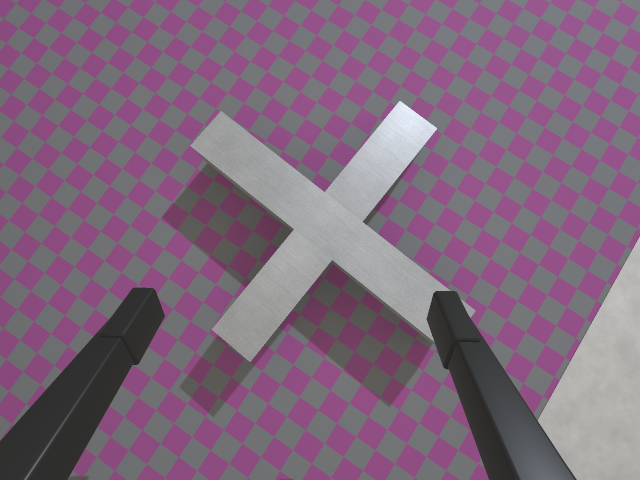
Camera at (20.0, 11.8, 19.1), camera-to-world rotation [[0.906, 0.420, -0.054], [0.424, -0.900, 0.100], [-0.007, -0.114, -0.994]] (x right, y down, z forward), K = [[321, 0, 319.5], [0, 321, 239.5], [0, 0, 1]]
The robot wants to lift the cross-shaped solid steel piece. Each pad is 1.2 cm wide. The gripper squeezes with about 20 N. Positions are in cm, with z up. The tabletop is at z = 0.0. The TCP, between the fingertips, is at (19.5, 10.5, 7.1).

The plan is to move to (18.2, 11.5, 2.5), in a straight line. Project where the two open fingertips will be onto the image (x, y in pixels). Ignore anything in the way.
(192, 266) and (384, 268)

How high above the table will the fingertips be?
2.5 cm

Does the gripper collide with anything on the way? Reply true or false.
true

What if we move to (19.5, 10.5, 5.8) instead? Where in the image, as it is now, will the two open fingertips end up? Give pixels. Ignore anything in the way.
(176, 300) and (418, 302)

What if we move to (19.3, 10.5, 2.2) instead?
(204, 293) and (394, 295)

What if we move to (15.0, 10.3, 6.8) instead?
(61, 256) and (317, 259)

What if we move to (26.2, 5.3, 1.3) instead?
(281, 440) and (472, 443)
